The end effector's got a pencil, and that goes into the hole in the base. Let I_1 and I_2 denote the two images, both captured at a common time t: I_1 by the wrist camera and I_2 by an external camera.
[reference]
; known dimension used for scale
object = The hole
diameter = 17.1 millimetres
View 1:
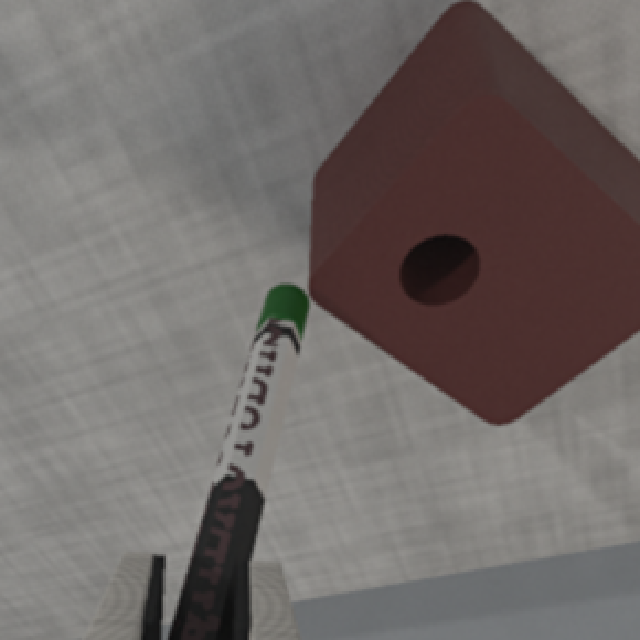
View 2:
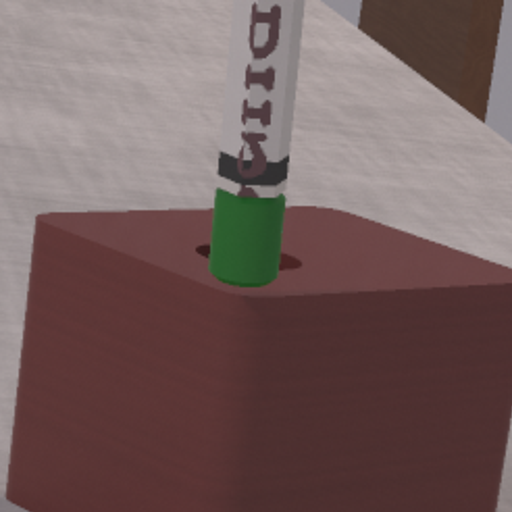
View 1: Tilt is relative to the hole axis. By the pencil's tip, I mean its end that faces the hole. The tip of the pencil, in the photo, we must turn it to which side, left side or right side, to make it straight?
left
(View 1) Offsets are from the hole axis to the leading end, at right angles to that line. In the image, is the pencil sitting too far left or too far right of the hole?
Left
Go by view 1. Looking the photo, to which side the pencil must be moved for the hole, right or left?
Right
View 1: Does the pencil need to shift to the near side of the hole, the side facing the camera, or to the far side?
near
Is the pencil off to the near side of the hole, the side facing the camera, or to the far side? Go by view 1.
far
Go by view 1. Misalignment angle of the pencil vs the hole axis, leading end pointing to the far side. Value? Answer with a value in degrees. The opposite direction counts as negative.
2
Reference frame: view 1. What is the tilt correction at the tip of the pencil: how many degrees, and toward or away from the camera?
2° toward the camera
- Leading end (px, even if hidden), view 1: (287, 301)
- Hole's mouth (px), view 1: (439, 271)
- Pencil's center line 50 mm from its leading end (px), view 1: (249, 451)
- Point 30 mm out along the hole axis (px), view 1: (449, 357)
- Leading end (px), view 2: (242, 278)
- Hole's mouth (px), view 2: (249, 256)
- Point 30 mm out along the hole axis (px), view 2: (274, 68)
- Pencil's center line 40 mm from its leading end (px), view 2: (268, 9)
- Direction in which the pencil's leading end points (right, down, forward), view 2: [-0.13, 0.91, 0.39]
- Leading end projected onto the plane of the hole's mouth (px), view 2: (239, 301)
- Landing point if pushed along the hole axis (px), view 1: (288, 292)
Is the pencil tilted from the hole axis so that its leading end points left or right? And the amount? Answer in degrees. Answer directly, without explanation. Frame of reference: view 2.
Right, 2°
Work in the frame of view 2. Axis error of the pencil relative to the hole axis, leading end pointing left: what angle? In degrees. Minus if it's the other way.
-2
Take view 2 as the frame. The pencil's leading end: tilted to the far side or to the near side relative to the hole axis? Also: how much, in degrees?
Far side, 6°
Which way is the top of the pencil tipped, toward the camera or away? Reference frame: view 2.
toward
